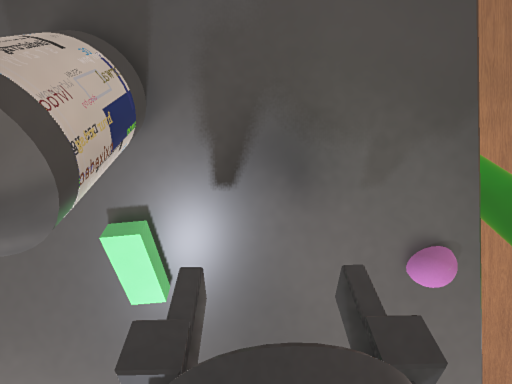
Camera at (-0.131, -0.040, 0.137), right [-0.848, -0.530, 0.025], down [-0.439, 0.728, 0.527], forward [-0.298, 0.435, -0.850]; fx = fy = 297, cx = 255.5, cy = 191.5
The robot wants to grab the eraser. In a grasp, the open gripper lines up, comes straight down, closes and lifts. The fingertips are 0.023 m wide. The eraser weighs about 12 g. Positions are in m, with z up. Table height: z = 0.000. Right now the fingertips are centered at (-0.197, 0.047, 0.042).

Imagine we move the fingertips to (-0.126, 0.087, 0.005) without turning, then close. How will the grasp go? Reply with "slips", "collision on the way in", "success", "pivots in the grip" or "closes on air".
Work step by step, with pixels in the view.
Open fingertips: (67, 229) and (179, 228)
Their height above the table: 0.005 m
Way in: clear.
The fingers overlap it by 0.007 m from their tips.
Width at the pads: 0.022 m
Once gripped, the pads press on it head-on.
Weight: about 12 g
Center of mass: (138, 264), 0.023 m horizontally from the middle of where it's gripped
The pads can hold that.
Answer: success

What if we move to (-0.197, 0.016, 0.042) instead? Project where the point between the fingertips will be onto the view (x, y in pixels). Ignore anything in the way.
(312, 239)

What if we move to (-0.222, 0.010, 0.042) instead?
(366, 251)
